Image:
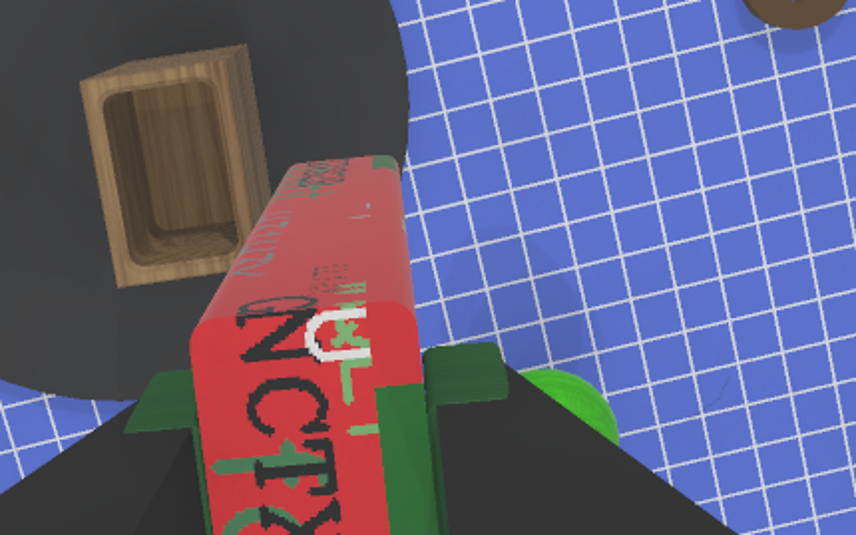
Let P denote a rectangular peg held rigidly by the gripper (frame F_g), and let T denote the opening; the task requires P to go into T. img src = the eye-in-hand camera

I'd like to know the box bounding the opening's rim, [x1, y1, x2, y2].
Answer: [98, 79, 240, 270]

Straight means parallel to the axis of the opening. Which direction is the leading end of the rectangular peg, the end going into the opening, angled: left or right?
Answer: right

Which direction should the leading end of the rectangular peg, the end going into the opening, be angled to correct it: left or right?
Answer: left

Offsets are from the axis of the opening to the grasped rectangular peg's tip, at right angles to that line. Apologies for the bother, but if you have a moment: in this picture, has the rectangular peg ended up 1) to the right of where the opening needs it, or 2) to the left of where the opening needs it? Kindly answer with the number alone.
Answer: 1

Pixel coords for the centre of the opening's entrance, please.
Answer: [170, 175]

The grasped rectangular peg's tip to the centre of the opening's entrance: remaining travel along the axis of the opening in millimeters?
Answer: Hard to tell when looking along the axis: about 4 to 29 mm. A side view would help.

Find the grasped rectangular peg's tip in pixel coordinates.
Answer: [350, 247]

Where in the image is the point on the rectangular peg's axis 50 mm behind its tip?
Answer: [342, 312]

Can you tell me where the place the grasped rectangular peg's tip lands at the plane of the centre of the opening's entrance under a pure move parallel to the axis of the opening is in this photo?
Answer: [349, 240]

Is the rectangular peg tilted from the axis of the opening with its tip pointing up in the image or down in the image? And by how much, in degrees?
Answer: down, 1.4°

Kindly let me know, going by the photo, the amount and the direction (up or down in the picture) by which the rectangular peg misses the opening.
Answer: Down, 12.5 mm

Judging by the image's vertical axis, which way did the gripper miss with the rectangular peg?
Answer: Down

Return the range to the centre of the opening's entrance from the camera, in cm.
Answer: 23.7 cm

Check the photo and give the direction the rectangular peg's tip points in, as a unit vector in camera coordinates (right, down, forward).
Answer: [0.03, -0.15, 0.99]

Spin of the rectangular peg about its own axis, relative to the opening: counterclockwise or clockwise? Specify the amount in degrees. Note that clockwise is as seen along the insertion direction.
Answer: clockwise, 2.4°

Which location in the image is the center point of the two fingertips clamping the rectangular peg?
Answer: [331, 424]
